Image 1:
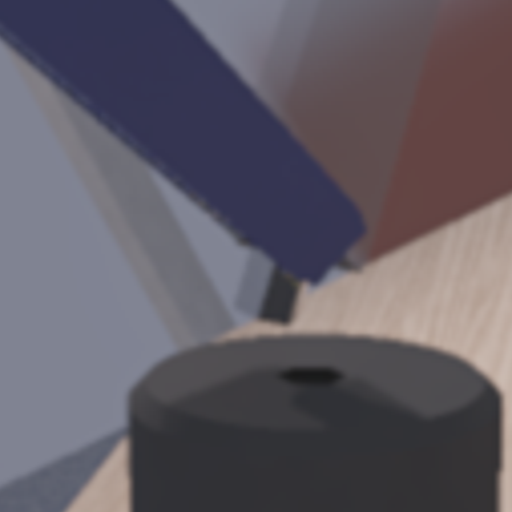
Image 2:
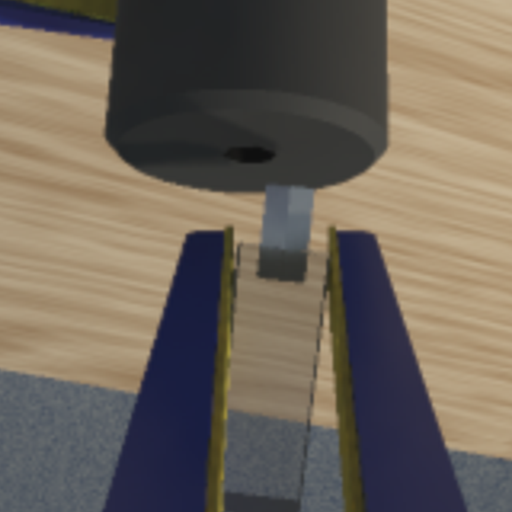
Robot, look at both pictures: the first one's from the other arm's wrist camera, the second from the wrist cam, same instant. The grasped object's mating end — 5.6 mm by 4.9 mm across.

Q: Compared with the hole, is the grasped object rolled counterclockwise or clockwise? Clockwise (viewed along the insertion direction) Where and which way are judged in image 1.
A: counterclockwise
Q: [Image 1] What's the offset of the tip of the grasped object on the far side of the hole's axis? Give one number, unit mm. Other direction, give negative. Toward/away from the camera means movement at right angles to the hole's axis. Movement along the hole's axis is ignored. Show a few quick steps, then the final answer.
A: Image 1: tip at [264, 314], hole at [311, 375]
Image 2: tip at [290, 186], hole at [249, 155]
Let g be the gap along the axis, d the offset away from image 1's camera, and s the offset to the right in image 1
s ≈ -3.7 mm
In image 1 it looks 4.9 mm out along the axis: 0.96 g + 0.28 d = 4.9
In image 2 it looks 4.3 mm across the axis (right is positive): 0.97 d - 0.25 s = 4.3
Solving: g = 4.1 mm, d = 3.5 mm
=> 3.5
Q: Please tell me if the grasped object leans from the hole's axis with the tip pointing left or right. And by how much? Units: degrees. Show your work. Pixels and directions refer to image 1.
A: Tip at [264, 314]
20 mm back along its center line: [338, 78]
If it were straight, that would be at [263, 67]
The difference has a component of 74.4 px right
At about 12.72 px/mm, that's 74.4 / 12.72 = 5.8 mm
Its back end leans asin(5.8 / 20) = 17° that way, so its tip points left
=> left, 17°
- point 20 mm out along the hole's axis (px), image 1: [311, 124]
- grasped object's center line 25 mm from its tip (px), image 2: [262, 450]
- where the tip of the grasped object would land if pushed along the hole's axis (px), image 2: [291, 147]
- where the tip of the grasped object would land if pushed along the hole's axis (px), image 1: [265, 363]
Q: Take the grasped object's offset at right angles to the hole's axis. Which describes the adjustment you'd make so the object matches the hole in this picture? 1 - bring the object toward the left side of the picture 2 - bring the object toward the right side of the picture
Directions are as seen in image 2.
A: 1
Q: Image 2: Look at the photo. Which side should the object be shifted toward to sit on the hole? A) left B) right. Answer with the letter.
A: A
